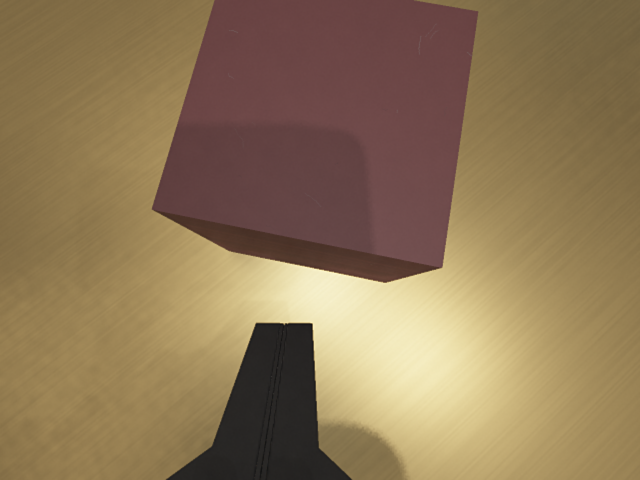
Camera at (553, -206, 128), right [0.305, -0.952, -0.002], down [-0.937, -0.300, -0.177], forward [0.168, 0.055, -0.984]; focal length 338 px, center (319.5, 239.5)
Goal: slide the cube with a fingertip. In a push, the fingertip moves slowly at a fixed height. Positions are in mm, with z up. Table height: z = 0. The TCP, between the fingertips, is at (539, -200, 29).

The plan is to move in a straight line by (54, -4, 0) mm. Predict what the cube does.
It slides, and turns counterclockwise by about 20° (seen from above).

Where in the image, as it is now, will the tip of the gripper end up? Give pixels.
(352, 172)

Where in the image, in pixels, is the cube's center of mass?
(323, 161)

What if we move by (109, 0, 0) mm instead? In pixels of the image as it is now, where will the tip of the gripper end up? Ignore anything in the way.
(389, 22)
